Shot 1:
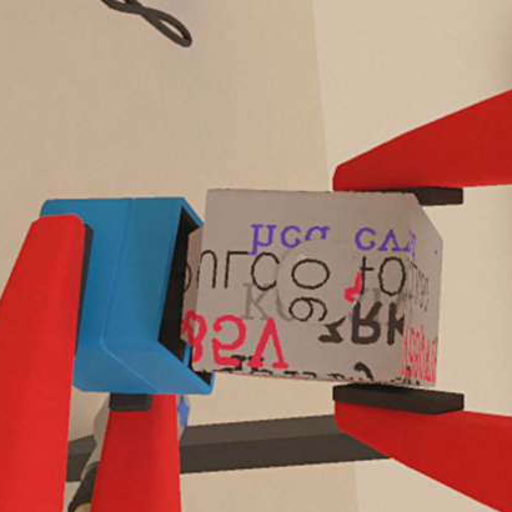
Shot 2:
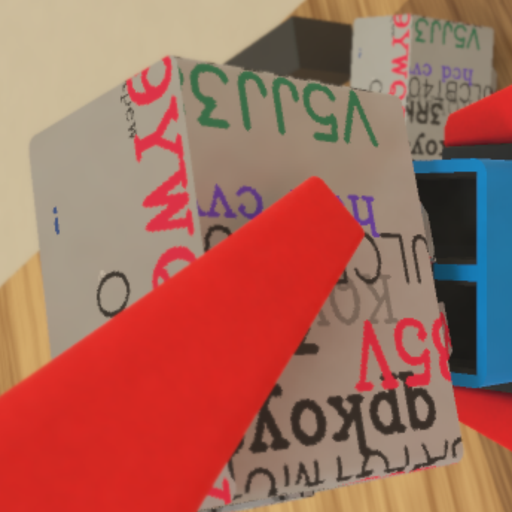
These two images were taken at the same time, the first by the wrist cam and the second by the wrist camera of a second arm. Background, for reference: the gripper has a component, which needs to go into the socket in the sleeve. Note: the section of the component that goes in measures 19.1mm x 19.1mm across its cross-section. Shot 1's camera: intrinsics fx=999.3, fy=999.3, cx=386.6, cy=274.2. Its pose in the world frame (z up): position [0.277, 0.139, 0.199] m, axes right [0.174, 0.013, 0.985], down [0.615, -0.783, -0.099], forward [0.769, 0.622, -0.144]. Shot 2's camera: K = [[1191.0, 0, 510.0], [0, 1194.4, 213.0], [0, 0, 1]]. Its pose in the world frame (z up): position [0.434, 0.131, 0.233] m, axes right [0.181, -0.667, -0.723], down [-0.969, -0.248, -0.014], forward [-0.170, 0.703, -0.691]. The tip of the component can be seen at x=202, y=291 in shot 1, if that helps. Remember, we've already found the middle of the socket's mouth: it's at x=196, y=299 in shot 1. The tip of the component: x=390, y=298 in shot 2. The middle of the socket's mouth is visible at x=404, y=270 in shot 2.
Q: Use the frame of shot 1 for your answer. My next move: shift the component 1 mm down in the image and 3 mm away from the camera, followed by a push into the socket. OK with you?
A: Not yet. Swing the component's tail end 2° up in the image, pivoting on its tip. Twist it 16° clockwise, as seen from its tail end. Then make that move, and guide it straight in.
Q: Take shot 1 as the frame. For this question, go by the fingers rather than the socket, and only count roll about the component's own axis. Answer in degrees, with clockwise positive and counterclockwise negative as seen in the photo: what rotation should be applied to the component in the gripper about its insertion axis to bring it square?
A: -9°
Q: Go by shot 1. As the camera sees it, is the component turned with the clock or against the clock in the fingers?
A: with
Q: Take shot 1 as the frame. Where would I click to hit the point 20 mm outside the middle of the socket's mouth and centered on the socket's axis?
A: x=313, y=299
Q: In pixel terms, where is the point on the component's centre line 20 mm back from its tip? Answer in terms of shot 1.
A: x=324, y=297
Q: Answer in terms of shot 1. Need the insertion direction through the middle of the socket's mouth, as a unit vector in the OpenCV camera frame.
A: [-0.98, 0.00, 0.20]
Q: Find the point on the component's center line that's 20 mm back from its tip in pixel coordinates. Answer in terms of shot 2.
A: x=256, y=299
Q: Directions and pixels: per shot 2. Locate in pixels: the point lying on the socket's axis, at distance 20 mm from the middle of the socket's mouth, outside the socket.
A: x=271, y=277
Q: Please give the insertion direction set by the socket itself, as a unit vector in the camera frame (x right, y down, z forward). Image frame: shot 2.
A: [0.64, 0.00, 0.77]
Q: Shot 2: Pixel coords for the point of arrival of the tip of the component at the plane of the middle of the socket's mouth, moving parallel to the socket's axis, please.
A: x=404, y=297
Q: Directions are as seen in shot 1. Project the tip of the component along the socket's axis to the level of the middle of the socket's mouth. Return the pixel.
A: x=189, y=291
